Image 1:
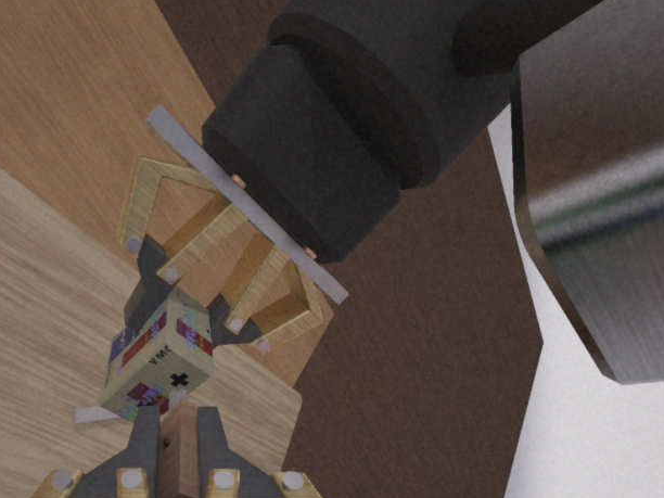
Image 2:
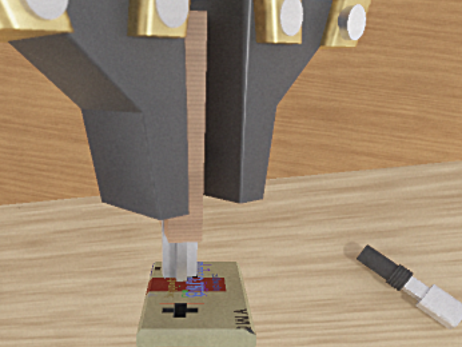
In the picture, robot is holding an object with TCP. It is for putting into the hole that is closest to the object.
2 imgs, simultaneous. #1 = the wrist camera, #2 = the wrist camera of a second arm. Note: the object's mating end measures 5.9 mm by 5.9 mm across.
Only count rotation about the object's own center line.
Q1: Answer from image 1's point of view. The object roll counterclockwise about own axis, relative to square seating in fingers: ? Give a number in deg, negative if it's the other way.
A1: -30
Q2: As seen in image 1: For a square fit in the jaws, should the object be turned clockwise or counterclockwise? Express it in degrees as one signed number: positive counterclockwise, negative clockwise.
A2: 30
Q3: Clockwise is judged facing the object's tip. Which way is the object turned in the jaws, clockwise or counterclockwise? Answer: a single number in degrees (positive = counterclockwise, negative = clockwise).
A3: 30
